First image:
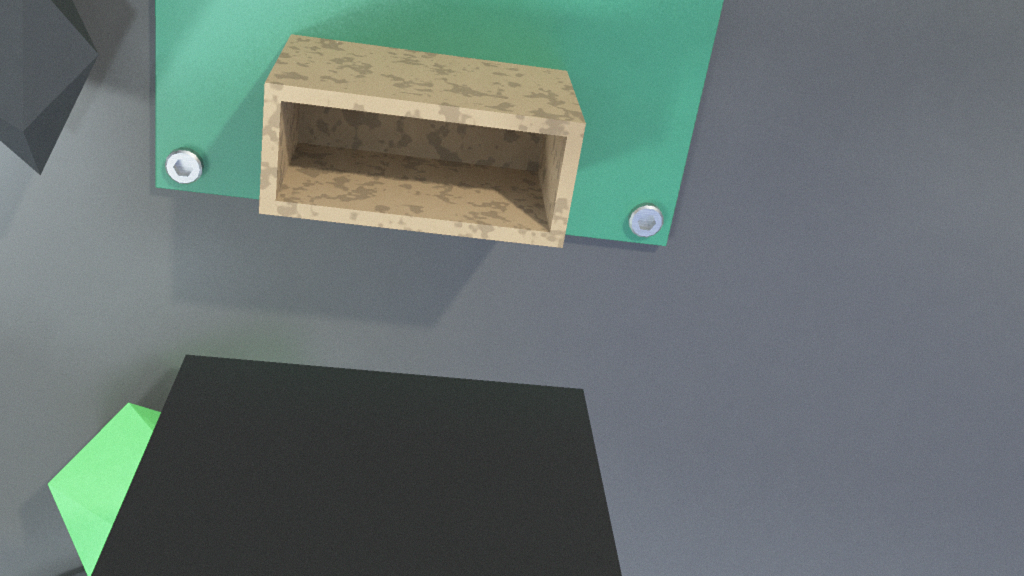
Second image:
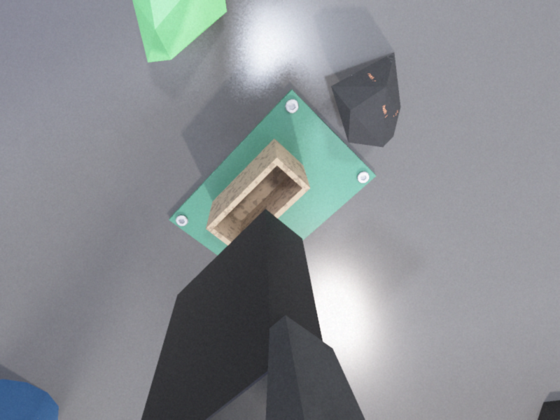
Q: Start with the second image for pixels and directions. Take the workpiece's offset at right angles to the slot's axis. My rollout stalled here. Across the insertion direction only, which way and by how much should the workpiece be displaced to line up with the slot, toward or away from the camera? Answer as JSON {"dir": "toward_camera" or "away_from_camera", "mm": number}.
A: {"dir": "away_from_camera", "mm": 7.9}

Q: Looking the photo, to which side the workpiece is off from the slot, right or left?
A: Left

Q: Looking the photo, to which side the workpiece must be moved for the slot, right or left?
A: Right

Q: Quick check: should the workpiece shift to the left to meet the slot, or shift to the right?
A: It should shift to the right.
